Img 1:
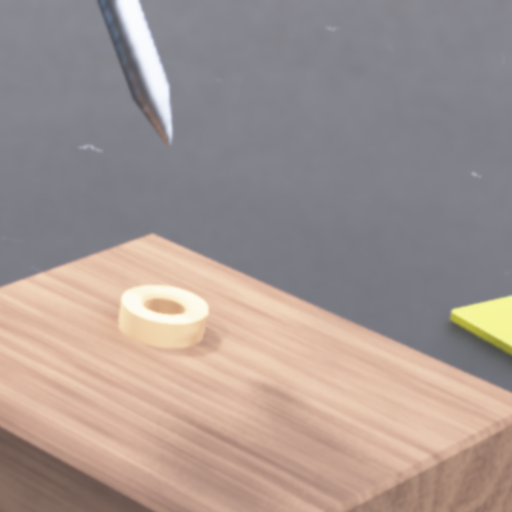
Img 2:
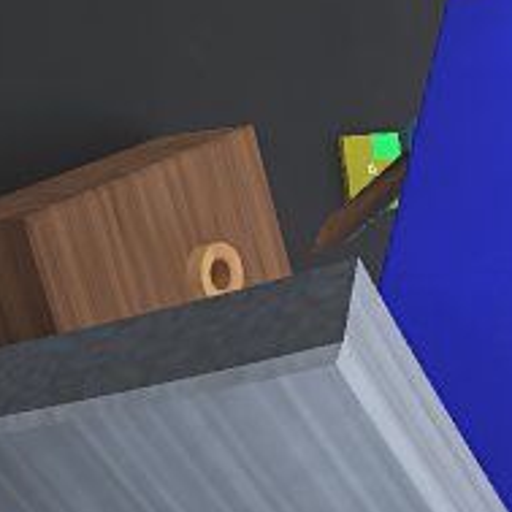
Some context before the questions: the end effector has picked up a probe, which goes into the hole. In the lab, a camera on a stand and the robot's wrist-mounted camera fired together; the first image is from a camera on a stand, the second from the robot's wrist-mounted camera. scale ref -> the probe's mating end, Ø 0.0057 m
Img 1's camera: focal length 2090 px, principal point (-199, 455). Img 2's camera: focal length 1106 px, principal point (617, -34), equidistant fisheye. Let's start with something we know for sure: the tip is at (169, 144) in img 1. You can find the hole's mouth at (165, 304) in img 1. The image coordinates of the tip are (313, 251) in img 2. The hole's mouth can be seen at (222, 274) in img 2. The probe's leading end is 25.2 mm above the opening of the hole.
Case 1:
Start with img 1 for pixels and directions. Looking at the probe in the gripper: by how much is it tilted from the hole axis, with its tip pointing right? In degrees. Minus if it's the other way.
29
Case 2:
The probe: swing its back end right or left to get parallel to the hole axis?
right
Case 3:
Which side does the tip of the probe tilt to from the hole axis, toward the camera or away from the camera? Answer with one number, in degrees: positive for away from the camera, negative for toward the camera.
-8
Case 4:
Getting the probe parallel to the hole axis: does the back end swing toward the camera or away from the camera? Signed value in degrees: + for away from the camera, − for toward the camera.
-8
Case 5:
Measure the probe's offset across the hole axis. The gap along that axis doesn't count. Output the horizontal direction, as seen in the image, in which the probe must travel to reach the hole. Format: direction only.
right
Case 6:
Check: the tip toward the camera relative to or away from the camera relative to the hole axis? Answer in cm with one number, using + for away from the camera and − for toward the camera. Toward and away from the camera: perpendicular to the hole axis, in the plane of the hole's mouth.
0.22
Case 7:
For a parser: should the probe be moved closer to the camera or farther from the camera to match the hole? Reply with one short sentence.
It should be moved closer to the camera.
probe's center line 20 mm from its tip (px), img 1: (124, 20)
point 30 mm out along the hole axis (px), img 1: (195, 122)
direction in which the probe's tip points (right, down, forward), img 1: [0.38, 0.89, 0.25]
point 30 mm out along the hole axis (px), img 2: (339, 268)
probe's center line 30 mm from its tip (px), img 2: (396, 179)
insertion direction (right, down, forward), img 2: [-0.93, 0.18, 0.32]
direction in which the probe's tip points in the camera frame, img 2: [-0.66, 0.59, 0.47]
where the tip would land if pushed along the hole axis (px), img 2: (217, 257)
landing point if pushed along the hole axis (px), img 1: (145, 295)
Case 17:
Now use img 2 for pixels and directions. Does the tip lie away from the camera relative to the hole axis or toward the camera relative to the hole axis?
toward
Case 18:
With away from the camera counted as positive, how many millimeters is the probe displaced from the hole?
-1.3 mm
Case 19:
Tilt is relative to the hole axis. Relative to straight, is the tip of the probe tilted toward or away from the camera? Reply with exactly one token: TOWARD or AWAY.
AWAY
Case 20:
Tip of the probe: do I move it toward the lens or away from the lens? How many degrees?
Toward the lens, 20°
